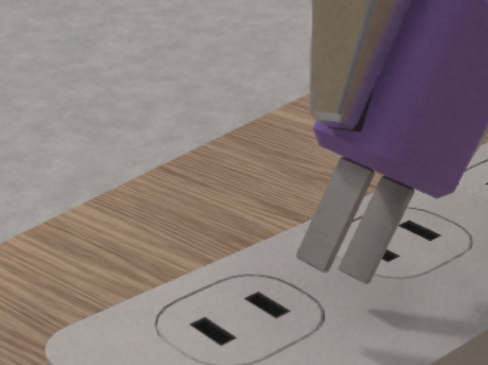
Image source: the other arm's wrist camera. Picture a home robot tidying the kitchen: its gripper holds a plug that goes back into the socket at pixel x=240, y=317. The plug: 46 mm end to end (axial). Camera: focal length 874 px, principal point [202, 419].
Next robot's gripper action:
Swing the plug's top 21 deg to the left and 23 deg nearer to the camera, pivoting on its leading end. Move the plug 0.0151 m to the left and 0.0021 m nearer to the camera. Then slide it straight in.
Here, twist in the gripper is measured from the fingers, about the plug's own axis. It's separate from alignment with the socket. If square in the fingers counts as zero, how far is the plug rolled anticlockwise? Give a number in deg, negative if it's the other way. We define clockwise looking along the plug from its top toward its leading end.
1
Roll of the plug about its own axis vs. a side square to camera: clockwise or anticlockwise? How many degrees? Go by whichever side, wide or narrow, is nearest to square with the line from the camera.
clockwise, 34 deg
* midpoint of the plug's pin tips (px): [332, 271]
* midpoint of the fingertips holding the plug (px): [389, 152]
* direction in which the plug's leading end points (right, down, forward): [-0.39, 0.87, 0.31]
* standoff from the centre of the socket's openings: 0.0089 m
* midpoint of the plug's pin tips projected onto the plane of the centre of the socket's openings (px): [327, 316]
